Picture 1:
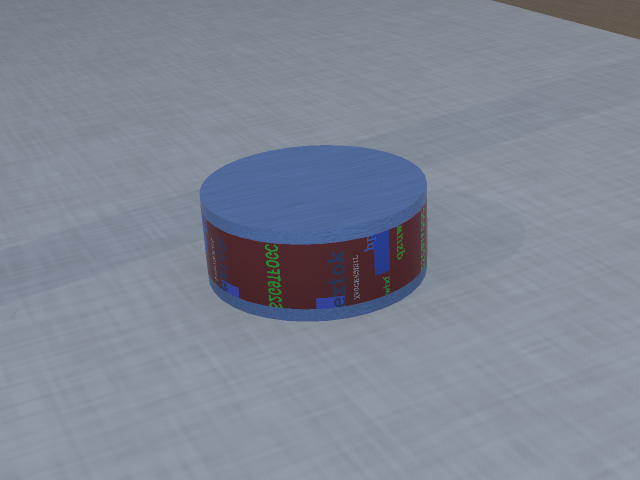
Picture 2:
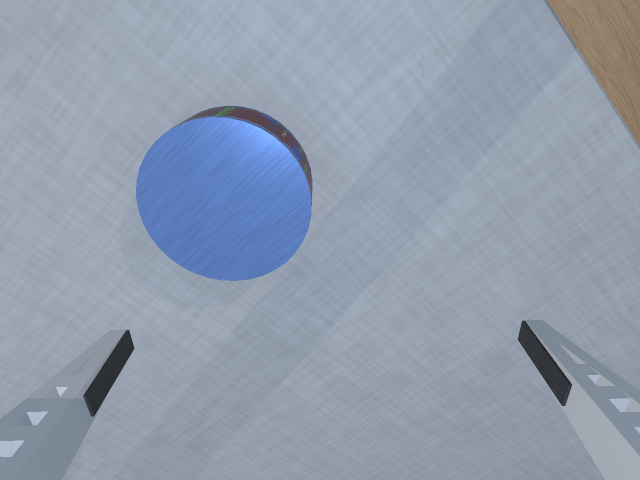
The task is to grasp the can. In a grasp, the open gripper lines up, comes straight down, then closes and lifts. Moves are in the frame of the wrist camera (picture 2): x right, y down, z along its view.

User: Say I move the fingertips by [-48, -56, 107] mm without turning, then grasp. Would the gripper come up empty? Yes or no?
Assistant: No

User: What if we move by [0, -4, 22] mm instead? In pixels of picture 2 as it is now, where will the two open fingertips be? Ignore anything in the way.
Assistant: [165, 309] and [484, 302]

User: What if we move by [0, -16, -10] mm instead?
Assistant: [111, 280] and [541, 270]
